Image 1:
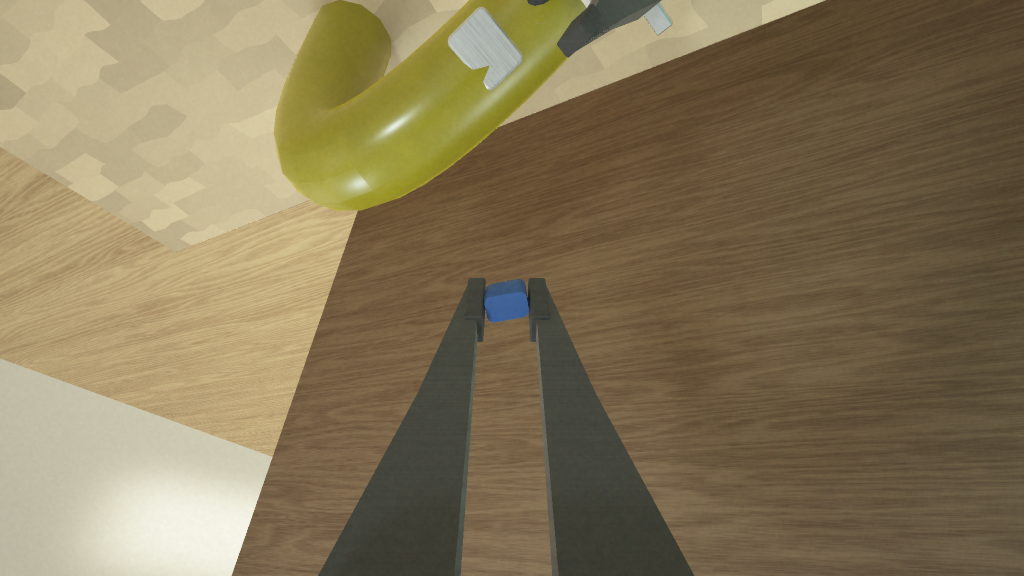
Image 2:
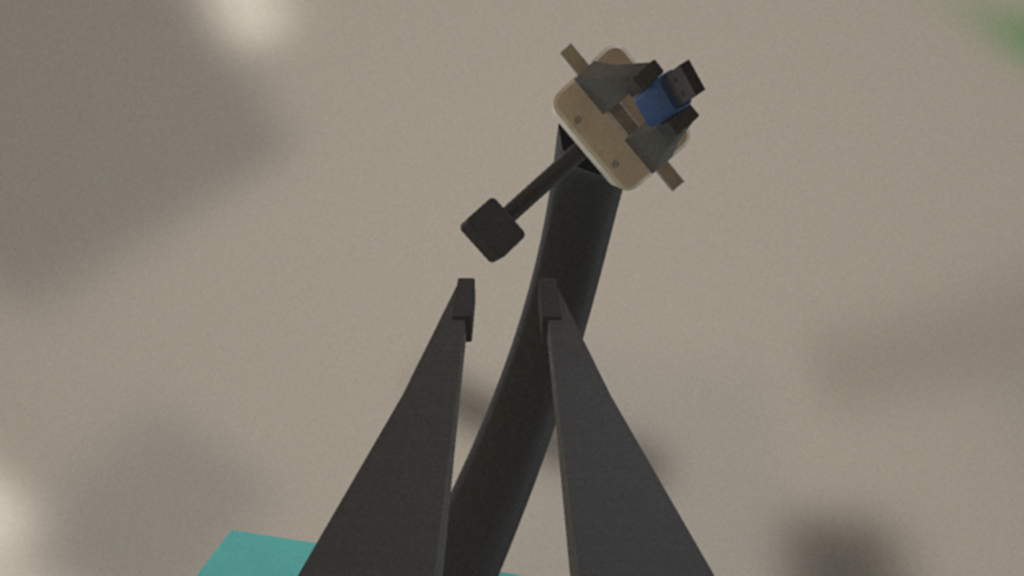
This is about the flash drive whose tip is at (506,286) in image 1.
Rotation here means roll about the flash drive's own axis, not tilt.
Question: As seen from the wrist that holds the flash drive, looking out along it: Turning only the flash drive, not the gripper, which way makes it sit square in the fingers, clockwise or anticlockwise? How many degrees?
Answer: 11° clockwise

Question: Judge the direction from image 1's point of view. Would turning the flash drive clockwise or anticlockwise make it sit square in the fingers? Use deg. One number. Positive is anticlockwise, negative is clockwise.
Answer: -11

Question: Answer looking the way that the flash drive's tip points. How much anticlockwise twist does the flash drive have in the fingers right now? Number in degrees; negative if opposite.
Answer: 11
